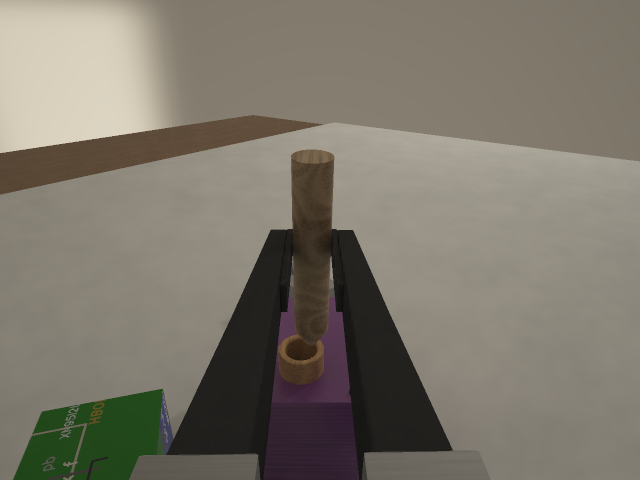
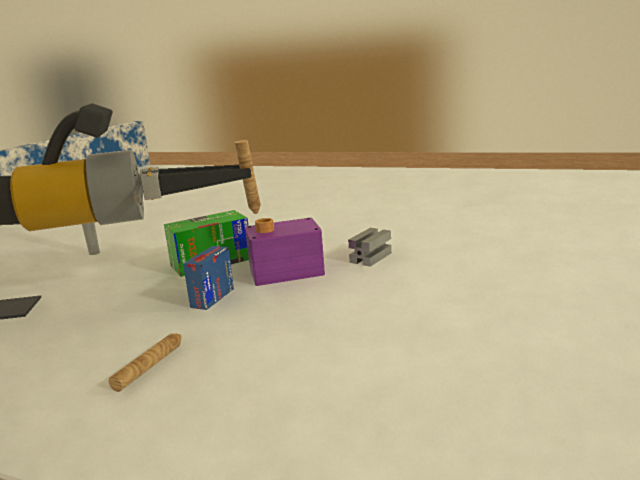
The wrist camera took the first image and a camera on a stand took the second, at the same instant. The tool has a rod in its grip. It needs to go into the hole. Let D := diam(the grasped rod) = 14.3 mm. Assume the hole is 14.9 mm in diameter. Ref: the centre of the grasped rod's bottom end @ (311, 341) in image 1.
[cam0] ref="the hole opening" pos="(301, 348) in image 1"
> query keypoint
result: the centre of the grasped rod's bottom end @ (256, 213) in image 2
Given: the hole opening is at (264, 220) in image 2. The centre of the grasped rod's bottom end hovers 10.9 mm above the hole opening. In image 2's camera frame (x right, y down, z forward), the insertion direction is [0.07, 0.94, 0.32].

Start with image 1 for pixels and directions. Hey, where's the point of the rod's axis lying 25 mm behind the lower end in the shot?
(311, 295)
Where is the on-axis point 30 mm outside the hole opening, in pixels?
(300, 293)
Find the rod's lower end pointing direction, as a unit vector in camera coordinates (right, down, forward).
[-0.02, 0.86, 0.51]
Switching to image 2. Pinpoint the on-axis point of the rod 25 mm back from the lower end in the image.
(251, 192)
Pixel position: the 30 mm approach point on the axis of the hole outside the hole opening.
(261, 195)
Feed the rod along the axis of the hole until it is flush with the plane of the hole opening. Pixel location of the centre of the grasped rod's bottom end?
(257, 222)
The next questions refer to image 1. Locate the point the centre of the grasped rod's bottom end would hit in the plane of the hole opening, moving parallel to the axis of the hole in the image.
(311, 361)
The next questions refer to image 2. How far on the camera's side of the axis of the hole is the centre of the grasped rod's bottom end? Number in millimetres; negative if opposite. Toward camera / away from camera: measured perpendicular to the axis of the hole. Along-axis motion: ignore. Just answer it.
5.6
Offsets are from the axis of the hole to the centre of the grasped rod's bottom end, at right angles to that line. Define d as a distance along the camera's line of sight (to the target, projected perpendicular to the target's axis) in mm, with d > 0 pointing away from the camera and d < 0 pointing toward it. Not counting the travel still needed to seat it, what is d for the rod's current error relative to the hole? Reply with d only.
-5.6
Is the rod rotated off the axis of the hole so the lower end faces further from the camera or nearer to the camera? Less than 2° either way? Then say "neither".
neither
